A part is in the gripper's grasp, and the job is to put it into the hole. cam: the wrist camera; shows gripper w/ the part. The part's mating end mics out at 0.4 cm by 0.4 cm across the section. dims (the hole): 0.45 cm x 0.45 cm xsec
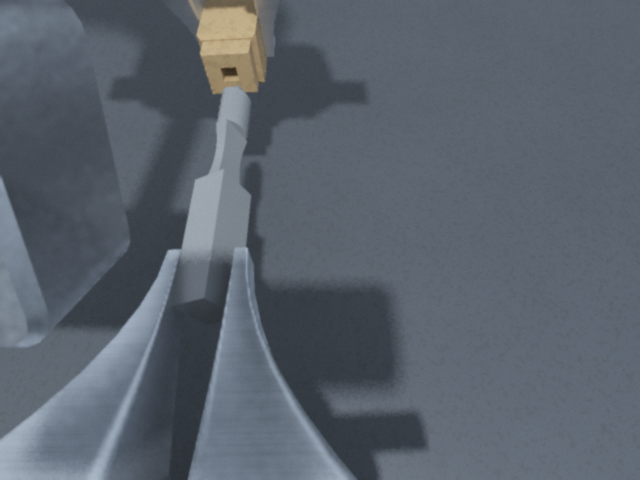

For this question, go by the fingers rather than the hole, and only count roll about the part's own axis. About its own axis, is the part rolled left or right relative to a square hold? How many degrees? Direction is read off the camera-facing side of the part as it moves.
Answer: 23.7° left
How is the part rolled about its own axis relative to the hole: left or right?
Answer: Left
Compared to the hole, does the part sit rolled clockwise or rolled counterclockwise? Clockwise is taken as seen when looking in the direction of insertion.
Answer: Counterclockwise
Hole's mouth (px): (229, 74)
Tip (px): (238, 89)
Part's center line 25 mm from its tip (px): (228, 154)
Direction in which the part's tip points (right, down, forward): [-0.01, -0.84, 0.54]
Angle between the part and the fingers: 0.4°
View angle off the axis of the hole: 37.4°
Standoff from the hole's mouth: 6 mm
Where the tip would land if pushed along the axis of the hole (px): (240, 74)
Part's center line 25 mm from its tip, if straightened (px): (228, 154)
